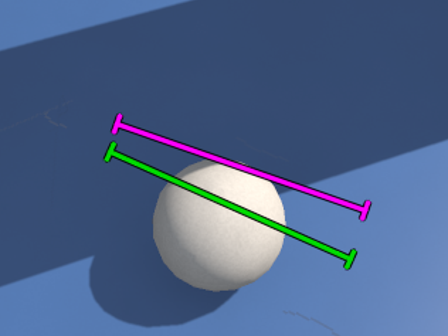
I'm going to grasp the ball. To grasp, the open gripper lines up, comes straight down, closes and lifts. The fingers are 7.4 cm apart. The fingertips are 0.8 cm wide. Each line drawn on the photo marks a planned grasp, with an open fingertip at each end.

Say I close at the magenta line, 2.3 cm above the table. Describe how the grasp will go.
A finger catches its edge, and pushes it aside.
